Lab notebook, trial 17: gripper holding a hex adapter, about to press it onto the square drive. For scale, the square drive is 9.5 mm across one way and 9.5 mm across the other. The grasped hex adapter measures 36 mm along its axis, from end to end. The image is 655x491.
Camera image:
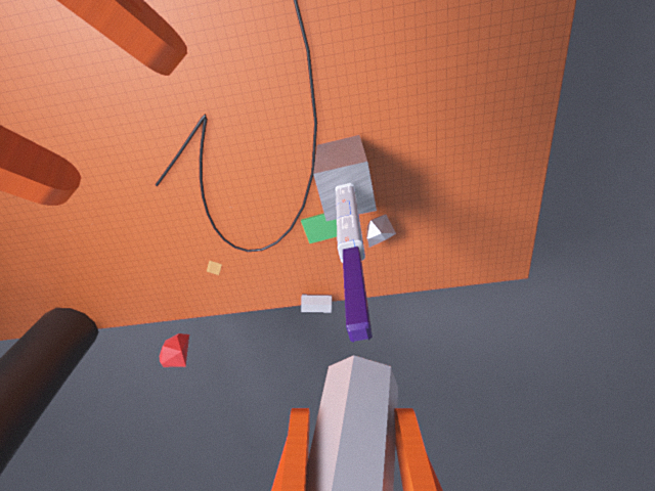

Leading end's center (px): (363, 376)
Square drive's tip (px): (359, 335)
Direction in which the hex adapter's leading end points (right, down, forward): [0.20, -0.62, 0.76]
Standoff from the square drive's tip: 28.7 mm
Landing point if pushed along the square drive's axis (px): (357, 314)
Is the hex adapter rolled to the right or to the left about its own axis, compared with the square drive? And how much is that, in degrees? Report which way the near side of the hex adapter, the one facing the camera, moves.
4° left
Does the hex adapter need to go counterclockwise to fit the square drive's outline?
No
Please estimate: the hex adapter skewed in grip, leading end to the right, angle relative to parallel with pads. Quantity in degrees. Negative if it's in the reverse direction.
12
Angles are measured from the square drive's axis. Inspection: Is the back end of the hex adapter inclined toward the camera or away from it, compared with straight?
The back end is inclined 7° away from the camera.
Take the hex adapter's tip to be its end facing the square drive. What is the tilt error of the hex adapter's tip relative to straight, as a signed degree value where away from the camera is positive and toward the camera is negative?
-7°
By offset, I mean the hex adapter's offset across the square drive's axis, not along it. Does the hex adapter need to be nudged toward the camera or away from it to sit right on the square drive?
Away from it
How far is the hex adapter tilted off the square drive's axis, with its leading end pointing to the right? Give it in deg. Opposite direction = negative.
12
